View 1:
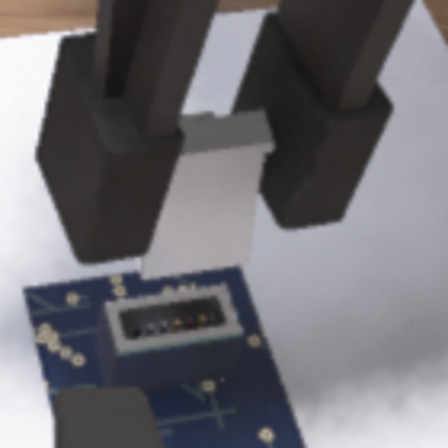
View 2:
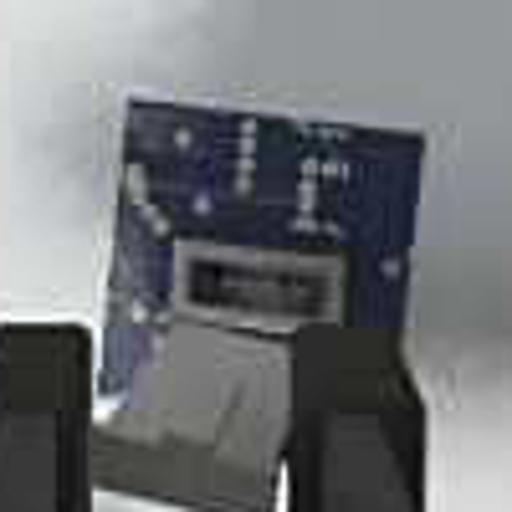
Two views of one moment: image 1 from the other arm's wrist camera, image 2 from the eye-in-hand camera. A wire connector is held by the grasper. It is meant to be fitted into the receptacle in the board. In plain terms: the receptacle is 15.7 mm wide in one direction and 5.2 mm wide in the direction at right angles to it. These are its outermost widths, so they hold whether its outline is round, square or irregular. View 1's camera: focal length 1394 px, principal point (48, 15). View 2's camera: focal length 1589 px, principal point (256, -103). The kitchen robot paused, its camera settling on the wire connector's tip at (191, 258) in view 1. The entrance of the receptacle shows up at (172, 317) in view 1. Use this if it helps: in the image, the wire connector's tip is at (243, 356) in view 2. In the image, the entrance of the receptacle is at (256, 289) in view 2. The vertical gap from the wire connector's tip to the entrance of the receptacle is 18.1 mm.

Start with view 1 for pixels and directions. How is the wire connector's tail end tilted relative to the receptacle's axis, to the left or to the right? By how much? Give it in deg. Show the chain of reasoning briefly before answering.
Tip at (191, 258)
20 mm back along its center line: (198, 178)
If it were straight, that would be at (212, 170)
The difference has a component of 12.0 px to the left
At about 7.94 px/mm, that's 12.0 / 7.94 = 1.5 mm
Its tail end leans asin(1.5 / 20) = 4° that way, so its tip points to the right
Answer: left, 4°

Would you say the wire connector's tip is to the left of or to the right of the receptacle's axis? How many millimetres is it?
right, 0.8 mm

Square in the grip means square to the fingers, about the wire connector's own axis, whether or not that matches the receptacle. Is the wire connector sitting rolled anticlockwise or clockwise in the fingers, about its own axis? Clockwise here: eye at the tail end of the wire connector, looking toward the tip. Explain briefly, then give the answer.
Across its tip, its midline runs from (138, 266) to (245, 250)
Square in the fingers, that would run from (140, 273) to (242, 244)
So it's rolled about 9° clockwise
Answer: clockwise
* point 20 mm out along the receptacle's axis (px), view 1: (190, 240)
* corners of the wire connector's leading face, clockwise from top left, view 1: (135, 252), (241, 237), (249, 264), (141, 280)
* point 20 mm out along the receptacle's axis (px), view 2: (243, 345)
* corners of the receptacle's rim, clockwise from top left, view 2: (189, 258), (328, 275), (323, 321), (184, 303)
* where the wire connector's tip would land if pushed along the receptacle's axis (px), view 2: (254, 304)
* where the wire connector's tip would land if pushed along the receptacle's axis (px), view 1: (175, 327)

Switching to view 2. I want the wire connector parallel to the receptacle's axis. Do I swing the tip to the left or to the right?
left
